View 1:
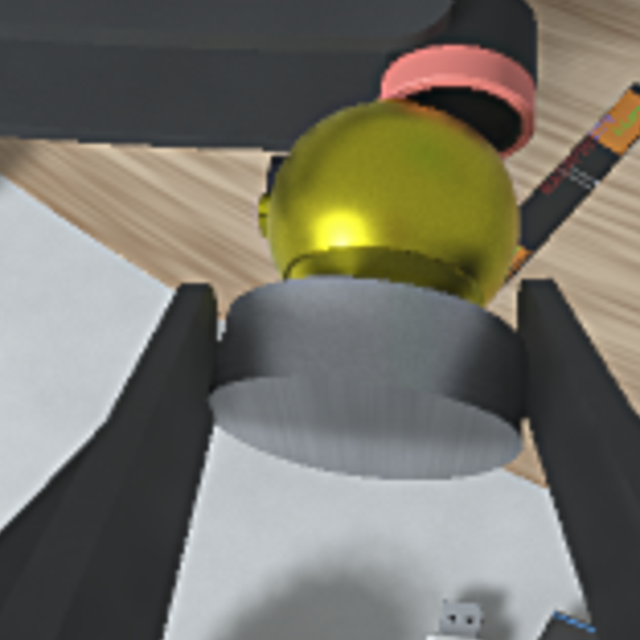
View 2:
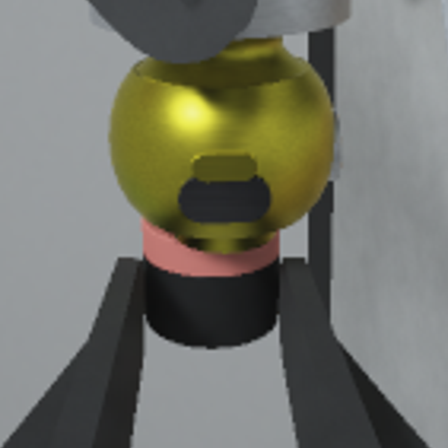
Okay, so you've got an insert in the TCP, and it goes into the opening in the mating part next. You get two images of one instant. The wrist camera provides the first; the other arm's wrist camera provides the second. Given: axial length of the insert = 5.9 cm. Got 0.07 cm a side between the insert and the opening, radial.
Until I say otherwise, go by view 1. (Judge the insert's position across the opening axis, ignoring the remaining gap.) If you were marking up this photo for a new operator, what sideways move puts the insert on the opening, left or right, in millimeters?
Right, 9 mm
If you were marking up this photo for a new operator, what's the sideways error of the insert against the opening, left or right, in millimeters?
Left, 9 mm
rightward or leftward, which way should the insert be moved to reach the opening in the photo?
rightward
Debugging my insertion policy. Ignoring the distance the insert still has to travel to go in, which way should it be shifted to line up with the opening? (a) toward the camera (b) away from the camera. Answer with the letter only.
a
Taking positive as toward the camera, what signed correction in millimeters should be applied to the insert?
+3 mm
